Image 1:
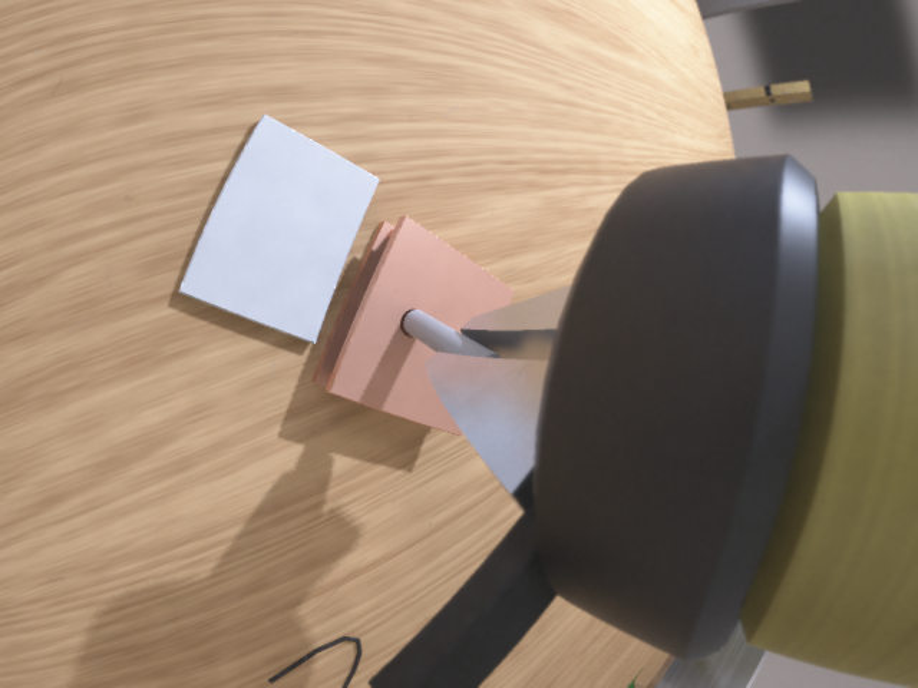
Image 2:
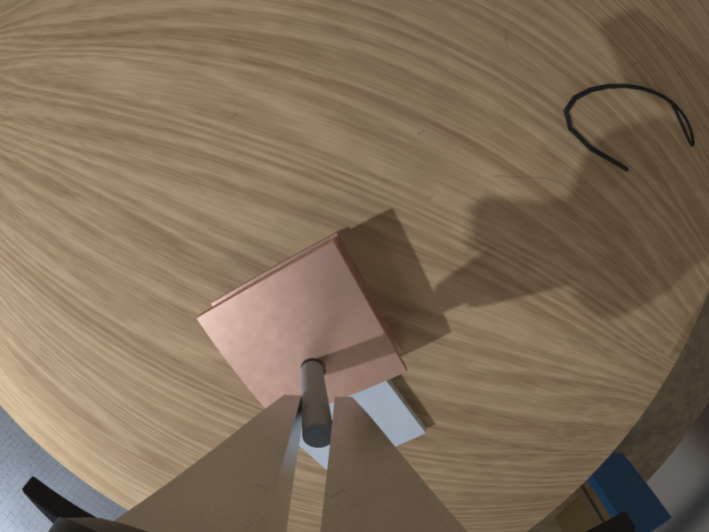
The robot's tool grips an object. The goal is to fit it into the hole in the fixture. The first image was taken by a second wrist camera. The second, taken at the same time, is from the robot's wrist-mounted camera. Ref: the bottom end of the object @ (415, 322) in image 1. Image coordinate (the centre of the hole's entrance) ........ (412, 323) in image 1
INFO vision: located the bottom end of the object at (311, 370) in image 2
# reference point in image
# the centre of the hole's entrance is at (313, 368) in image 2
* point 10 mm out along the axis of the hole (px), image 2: (310, 384)
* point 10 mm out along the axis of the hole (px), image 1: (429, 326)

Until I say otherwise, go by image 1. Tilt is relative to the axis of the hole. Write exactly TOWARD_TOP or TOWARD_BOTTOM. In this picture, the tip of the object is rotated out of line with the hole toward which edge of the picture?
TOWARD_TOP
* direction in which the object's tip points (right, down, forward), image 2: [-0.17, -0.11, 0.98]
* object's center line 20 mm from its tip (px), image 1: (447, 342)

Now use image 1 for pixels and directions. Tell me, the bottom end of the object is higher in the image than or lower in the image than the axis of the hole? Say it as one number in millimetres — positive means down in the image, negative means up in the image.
-0.7

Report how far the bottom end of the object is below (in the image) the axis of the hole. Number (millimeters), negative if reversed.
-0.7
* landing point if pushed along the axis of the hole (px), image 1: (413, 321)
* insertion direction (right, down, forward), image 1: [-0.62, -0.08, 0.78]
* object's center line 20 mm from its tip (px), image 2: (314, 397)
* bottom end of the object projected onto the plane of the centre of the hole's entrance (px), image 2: (312, 369)
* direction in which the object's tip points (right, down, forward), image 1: [-0.57, -0.30, 0.76]
